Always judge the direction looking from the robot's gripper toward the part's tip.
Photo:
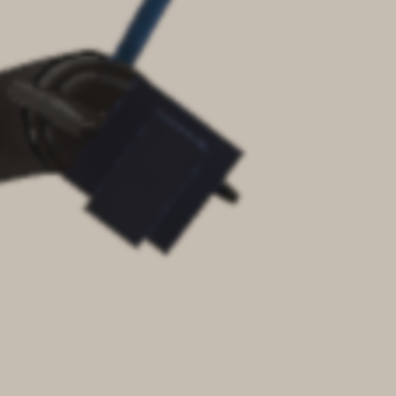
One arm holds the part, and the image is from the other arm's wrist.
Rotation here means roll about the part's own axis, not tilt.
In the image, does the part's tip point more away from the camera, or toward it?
toward

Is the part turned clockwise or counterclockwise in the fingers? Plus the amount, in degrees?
12.1 degrees counterclockwise

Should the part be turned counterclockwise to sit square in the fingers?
no
